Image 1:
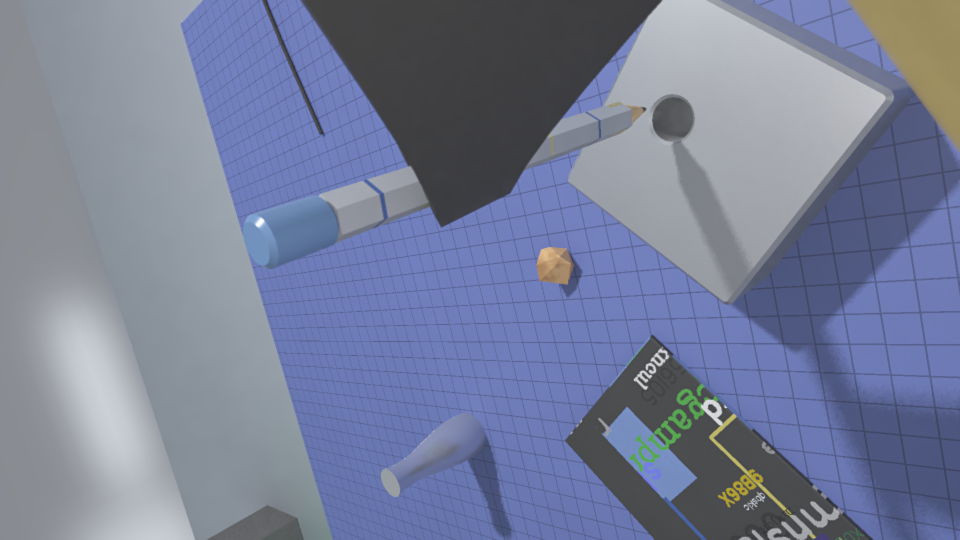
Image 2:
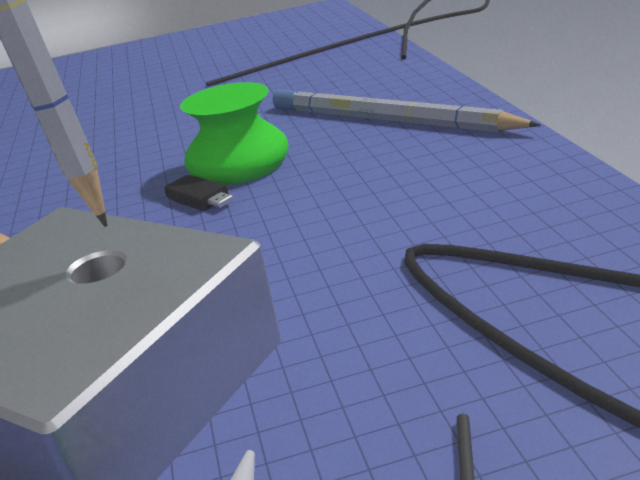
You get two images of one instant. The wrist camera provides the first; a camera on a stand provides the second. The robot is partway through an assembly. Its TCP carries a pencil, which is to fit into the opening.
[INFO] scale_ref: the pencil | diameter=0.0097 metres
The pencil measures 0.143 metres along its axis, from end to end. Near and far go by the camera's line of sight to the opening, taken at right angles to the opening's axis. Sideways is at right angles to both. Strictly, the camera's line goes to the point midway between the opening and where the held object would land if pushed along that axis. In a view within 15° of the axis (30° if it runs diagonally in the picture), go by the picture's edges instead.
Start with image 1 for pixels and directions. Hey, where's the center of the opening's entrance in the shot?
(670, 120)

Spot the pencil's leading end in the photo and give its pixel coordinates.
(645, 108)

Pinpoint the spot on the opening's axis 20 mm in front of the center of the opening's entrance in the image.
(641, 125)

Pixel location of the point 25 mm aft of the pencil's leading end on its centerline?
(607, 122)

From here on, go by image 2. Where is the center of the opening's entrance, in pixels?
(96, 266)

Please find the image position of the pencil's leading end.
(105, 226)

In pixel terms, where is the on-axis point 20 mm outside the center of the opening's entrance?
(73, 201)

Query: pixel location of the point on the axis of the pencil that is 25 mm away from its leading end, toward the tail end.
(68, 143)

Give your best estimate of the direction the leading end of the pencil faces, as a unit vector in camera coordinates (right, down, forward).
[0.23, 0.82, 0.52]

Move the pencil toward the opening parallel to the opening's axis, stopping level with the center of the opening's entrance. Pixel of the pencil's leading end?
(116, 256)

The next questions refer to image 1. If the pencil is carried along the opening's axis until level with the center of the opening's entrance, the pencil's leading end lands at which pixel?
(659, 106)

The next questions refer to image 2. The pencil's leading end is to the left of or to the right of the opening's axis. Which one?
right

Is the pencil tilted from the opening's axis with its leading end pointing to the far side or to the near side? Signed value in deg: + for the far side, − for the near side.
0

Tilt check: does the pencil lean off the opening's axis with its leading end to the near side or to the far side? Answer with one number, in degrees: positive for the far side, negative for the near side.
0

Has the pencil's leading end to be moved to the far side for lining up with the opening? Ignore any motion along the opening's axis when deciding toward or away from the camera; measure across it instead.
no

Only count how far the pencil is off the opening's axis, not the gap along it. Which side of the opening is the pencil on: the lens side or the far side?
the far side
